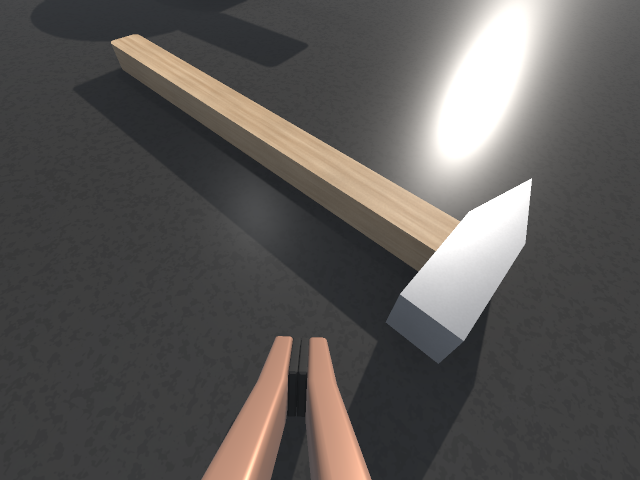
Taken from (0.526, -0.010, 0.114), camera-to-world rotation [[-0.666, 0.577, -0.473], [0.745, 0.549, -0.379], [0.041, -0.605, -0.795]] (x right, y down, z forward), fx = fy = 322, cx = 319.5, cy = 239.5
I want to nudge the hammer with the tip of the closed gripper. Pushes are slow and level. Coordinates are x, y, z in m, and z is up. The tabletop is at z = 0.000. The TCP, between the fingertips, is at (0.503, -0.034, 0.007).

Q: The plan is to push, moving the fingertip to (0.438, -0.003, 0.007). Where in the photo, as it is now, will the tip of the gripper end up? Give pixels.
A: (474, 287)

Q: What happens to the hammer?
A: It slides, and turns counterclockwise by about 25° (seen from above).
